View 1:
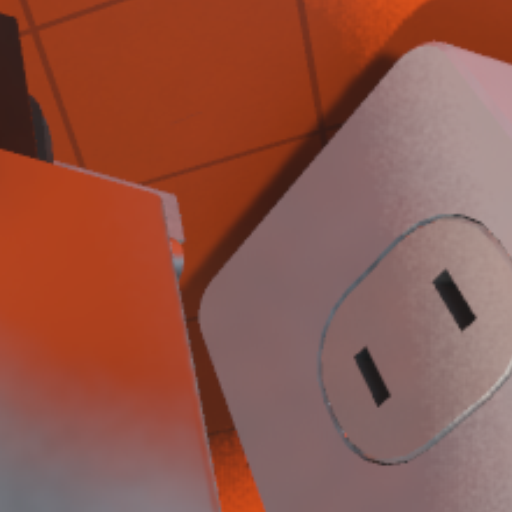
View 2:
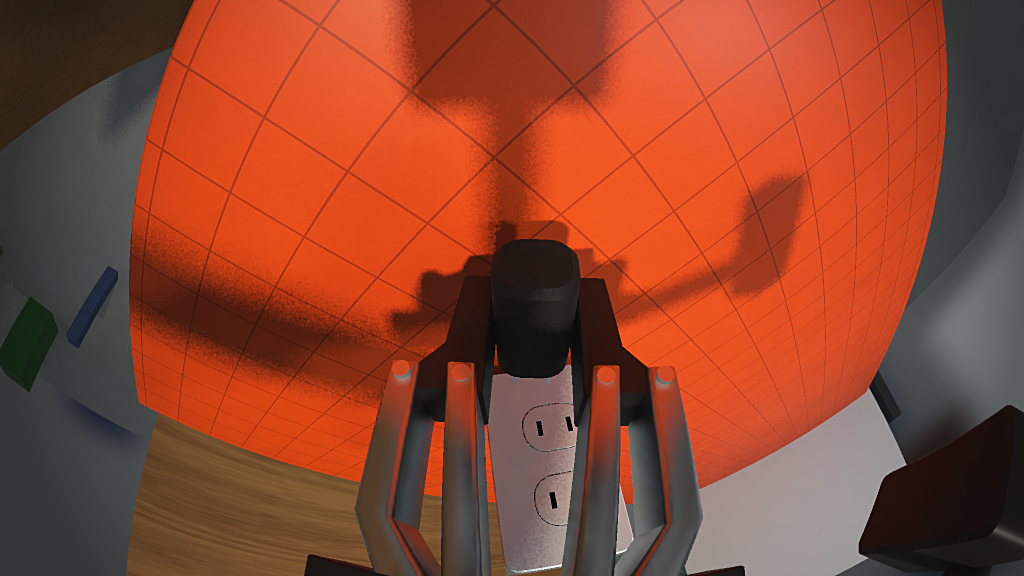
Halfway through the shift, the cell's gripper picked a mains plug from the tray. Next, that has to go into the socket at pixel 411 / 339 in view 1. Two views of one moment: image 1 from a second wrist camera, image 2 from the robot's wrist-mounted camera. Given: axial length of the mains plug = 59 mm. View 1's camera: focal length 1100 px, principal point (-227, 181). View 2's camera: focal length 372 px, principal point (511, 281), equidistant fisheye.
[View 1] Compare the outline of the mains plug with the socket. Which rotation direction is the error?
Clockwise
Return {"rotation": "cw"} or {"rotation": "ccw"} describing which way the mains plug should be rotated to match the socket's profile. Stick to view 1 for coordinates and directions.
{"rotation": "ccw"}
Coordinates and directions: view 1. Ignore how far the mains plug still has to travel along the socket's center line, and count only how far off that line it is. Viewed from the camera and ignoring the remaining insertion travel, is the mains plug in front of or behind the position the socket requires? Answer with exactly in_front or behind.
behind
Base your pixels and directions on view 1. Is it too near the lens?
No
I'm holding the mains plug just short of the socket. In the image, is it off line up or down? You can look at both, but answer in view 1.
up
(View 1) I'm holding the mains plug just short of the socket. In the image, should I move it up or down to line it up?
down
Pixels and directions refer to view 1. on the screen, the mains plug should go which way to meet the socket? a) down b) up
a
